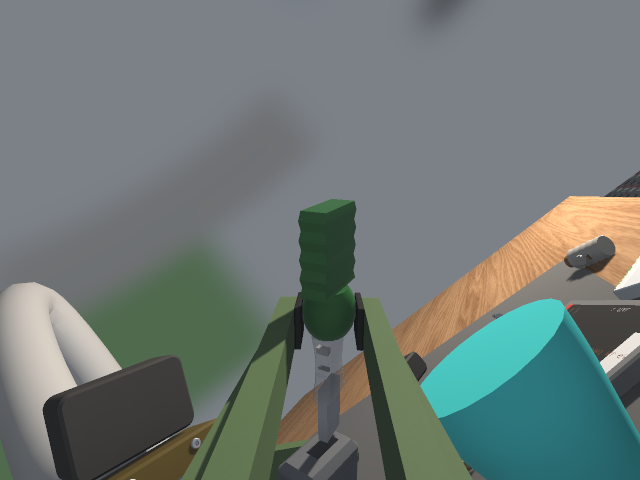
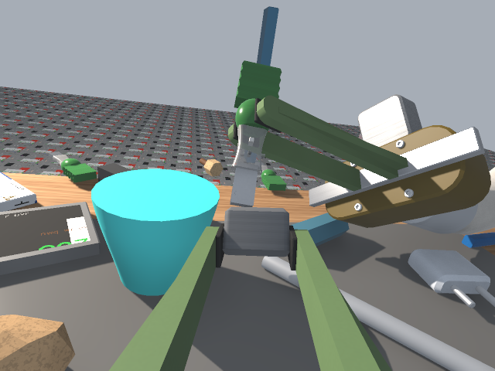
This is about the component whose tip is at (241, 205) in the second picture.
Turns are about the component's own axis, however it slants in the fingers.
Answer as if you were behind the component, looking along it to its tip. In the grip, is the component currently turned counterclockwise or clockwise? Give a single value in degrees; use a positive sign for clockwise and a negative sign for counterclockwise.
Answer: 26
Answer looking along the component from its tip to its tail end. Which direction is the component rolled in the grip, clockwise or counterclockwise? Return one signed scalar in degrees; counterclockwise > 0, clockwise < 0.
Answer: 26
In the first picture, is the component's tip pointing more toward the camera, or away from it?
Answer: Away
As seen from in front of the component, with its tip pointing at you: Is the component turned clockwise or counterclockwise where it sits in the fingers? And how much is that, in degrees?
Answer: 26° counterclockwise
